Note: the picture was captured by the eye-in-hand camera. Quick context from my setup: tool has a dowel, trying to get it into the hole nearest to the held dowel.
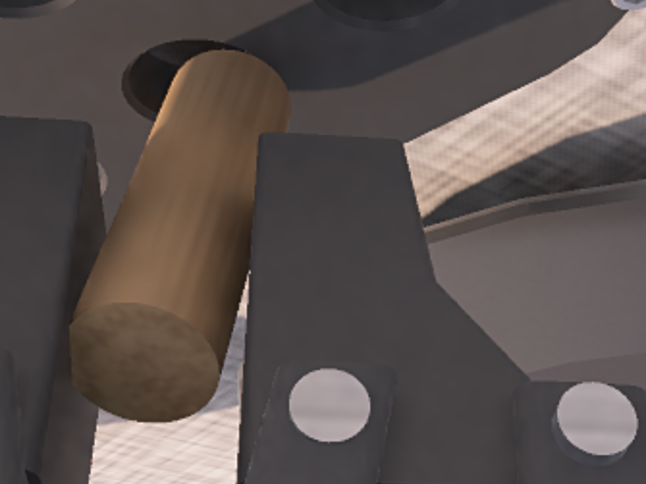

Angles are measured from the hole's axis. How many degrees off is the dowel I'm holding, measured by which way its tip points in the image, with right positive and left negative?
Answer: 11°
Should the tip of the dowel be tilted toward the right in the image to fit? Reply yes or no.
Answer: no
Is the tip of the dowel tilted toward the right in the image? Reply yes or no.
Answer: yes
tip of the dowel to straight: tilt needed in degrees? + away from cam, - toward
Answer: -22°
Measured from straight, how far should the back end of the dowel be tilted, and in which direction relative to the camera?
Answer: 22°, away from the camera
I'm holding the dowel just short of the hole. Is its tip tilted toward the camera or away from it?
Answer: Away from the camera.
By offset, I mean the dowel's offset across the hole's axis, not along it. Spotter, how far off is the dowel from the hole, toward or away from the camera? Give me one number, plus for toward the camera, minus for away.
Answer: +0.7 mm
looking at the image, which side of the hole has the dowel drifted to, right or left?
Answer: right
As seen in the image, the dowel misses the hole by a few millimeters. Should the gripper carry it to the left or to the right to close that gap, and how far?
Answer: To the left, 2.8 mm
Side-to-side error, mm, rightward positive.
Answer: 2.8 mm
